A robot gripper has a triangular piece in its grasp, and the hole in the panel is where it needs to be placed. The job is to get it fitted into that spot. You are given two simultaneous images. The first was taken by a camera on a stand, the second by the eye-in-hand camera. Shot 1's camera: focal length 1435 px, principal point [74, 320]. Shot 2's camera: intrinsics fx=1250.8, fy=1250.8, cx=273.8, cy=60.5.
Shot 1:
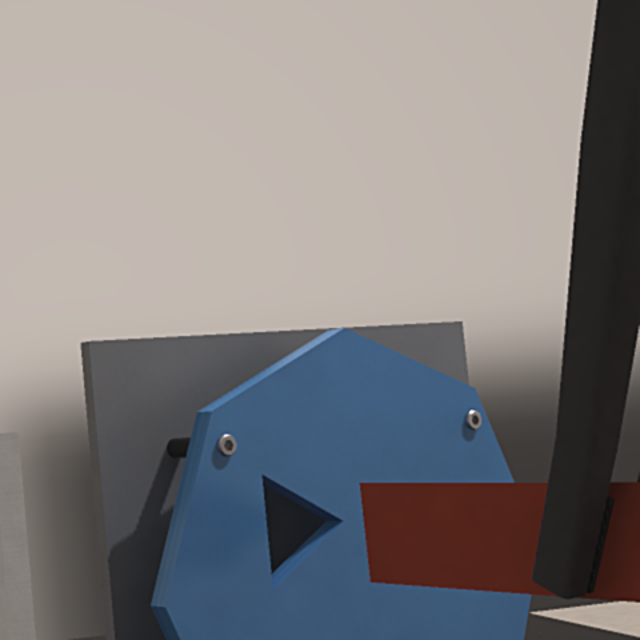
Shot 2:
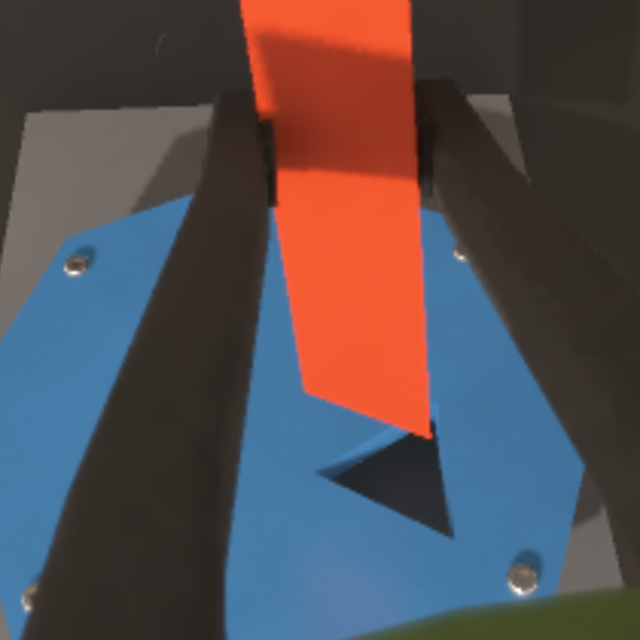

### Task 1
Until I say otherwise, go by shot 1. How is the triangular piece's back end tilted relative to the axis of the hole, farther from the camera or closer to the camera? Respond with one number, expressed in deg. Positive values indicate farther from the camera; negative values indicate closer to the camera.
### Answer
5
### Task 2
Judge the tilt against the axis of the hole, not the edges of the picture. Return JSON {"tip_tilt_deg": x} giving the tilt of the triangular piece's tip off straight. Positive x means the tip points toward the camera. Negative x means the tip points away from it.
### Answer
{"tip_tilt_deg": 5}
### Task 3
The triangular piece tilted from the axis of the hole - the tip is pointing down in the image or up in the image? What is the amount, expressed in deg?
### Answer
0°
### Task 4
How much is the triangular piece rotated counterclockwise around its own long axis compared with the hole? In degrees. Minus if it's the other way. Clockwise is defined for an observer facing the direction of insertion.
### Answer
2
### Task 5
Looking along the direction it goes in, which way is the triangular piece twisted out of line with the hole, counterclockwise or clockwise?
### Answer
It's twisted 2° counterclockwise out of line.
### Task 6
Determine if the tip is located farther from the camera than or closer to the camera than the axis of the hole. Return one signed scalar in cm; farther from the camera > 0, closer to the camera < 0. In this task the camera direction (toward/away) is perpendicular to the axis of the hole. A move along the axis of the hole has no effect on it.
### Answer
0.41
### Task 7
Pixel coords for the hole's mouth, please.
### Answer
[293, 528]
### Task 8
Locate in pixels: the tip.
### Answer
[383, 528]
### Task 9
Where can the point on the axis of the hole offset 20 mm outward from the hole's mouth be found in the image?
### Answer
[349, 529]
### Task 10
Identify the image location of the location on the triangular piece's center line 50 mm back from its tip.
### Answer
[572, 534]
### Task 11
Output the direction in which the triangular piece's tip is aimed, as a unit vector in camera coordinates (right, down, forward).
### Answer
[-0.57, 0.09, 0.81]
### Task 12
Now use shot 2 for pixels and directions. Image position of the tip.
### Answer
[382, 385]
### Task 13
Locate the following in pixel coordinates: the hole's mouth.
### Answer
[401, 468]
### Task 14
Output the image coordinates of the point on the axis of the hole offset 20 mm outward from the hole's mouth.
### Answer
[405, 407]
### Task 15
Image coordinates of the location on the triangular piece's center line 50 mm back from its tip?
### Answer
[363, 178]
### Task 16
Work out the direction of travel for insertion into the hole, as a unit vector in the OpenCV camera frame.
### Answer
[0.03, 0.74, 0.67]
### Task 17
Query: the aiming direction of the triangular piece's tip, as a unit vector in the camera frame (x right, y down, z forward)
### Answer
[0.11, 0.74, 0.66]
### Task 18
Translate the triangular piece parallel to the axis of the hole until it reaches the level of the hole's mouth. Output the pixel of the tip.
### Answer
[378, 469]
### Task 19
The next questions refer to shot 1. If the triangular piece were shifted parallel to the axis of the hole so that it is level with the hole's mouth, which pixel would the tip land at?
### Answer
[306, 526]
